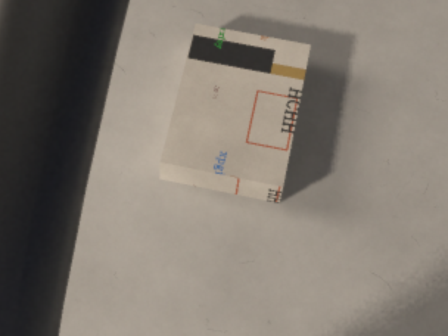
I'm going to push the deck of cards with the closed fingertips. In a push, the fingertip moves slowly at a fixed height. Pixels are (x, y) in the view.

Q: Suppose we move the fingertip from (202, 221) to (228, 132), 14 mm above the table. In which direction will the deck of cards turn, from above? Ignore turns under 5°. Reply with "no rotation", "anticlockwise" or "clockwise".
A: no rotation
